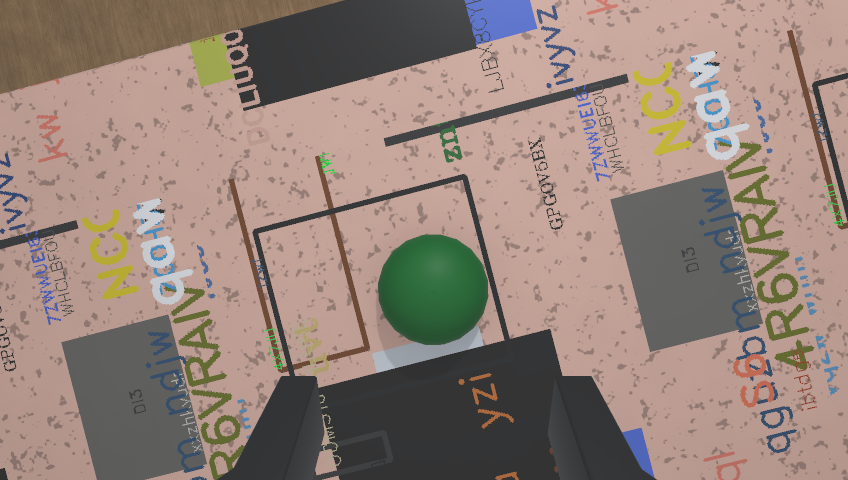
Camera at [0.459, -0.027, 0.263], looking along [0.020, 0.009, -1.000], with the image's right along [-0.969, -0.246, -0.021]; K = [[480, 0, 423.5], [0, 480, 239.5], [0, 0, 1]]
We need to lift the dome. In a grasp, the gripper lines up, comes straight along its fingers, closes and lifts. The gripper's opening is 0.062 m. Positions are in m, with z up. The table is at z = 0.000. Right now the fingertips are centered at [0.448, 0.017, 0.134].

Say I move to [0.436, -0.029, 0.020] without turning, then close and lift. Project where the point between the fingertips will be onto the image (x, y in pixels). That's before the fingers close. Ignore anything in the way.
[480, 243]

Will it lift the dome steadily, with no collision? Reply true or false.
false

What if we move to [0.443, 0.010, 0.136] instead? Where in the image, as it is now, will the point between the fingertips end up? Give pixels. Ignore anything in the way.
[460, 385]

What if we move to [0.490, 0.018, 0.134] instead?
[284, 369]
